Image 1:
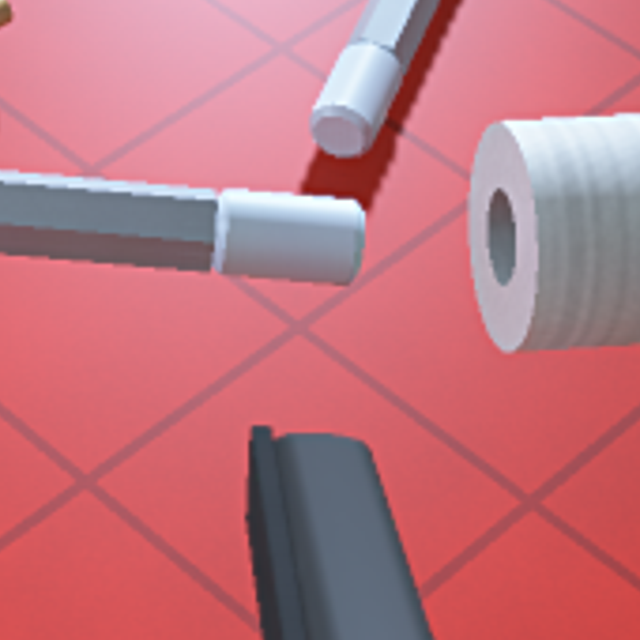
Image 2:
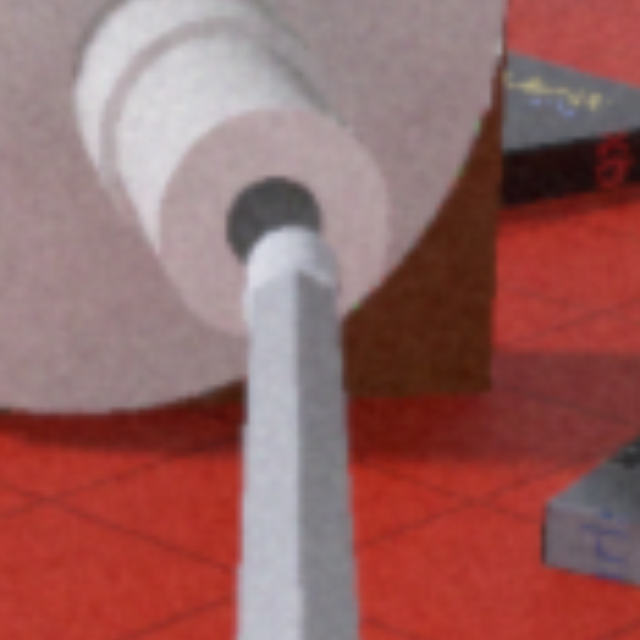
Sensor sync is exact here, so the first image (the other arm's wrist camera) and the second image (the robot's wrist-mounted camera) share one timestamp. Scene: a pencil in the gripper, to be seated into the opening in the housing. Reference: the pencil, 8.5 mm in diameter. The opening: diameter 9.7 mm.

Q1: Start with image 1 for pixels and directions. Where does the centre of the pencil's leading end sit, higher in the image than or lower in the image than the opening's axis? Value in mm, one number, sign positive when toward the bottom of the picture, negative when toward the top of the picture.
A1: 0
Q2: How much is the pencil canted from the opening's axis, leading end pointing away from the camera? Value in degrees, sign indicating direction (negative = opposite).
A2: -6
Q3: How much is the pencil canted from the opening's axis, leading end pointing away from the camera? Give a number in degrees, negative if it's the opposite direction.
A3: -6
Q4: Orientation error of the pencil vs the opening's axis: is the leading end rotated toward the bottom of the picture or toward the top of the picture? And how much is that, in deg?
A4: 8° down
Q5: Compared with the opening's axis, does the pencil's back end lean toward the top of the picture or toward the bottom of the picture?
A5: Up
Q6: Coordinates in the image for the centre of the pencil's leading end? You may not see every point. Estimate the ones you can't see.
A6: [359, 244]
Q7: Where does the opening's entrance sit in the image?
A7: [501, 237]
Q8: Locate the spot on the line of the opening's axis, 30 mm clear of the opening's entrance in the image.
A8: [202, 254]
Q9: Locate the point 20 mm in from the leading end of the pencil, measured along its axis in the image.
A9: [157, 226]
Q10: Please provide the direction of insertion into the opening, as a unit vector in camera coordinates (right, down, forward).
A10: [0.99, -0.06, 0.10]
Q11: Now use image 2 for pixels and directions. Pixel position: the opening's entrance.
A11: [274, 226]
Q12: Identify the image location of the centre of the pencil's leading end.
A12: [293, 271]
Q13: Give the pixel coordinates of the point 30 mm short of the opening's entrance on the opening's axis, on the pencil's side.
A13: [332, 317]
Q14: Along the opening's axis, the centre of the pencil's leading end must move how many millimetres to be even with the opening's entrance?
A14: 14 mm
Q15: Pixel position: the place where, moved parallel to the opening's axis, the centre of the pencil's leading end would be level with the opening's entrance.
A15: [268, 231]
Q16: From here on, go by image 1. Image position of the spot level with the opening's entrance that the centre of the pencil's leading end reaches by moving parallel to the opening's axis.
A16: [499, 236]
